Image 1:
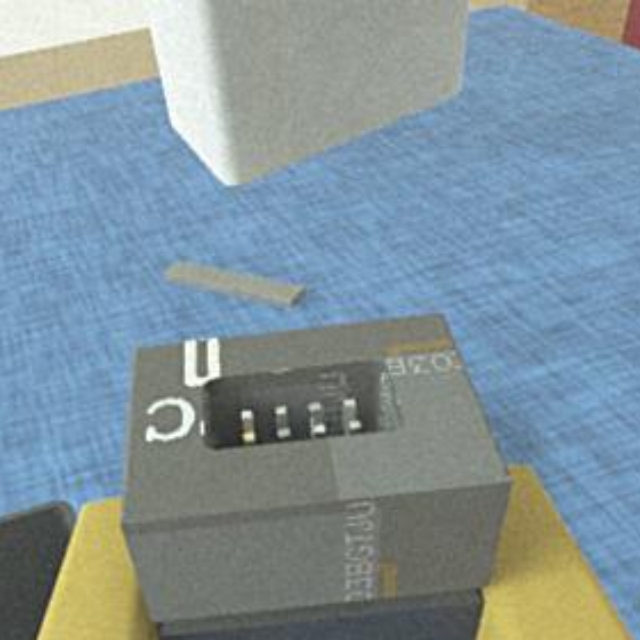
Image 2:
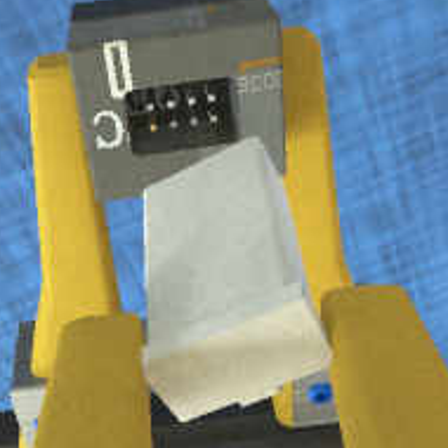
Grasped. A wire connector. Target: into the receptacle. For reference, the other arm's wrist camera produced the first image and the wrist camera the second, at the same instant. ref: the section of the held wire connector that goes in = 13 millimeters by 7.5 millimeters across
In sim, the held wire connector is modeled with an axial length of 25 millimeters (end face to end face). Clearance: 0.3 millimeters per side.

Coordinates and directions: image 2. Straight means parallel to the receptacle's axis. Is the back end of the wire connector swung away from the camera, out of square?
Yes
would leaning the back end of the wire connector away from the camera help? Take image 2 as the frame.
no
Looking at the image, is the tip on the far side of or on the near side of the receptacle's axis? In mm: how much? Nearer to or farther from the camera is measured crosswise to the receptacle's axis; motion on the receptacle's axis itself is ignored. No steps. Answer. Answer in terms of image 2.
Far side, 1.2 mm
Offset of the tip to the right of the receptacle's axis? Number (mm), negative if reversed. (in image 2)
1.4
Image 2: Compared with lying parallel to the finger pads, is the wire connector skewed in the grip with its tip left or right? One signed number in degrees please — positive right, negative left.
0
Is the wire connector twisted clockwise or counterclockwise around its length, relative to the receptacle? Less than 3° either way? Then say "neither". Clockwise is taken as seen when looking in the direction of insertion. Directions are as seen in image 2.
Counterclockwise
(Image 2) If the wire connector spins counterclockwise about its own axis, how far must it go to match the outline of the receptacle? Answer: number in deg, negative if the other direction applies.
-22
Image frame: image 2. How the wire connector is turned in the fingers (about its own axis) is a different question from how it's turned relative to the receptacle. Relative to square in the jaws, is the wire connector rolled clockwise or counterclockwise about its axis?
Counterclockwise
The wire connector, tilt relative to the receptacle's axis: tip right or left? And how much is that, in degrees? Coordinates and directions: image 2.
Right, 4°
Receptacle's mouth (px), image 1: [298, 402]
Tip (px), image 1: [313, 111]
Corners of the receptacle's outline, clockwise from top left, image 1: [201, 379], [385, 358], [407, 429], [203, 451]
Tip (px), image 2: [214, 189]
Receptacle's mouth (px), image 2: [183, 117]
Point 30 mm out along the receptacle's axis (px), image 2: [209, 233]
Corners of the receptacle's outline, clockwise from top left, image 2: [121, 91], [236, 75], [241, 141], [132, 157]
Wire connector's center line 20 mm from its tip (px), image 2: [232, 323]
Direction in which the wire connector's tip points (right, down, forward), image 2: [-0.05, -0.73, 0.68]
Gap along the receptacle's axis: 19.0 mm
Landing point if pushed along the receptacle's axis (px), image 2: [196, 123]
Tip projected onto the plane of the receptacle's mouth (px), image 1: [322, 409]
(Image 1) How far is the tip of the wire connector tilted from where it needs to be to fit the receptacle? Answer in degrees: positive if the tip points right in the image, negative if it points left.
+2°
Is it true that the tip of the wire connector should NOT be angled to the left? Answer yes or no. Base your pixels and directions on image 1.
no
